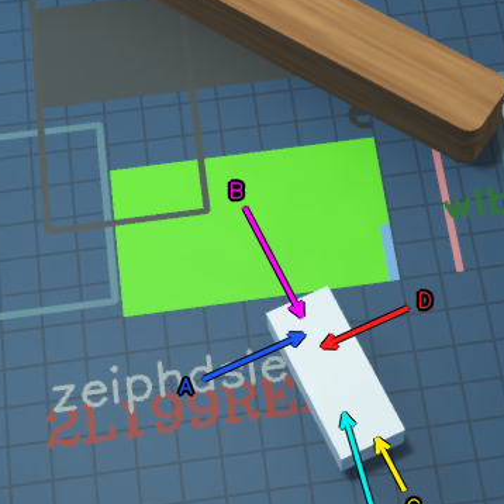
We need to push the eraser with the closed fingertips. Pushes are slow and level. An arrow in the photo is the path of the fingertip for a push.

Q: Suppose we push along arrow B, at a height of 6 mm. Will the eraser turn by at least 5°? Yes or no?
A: No
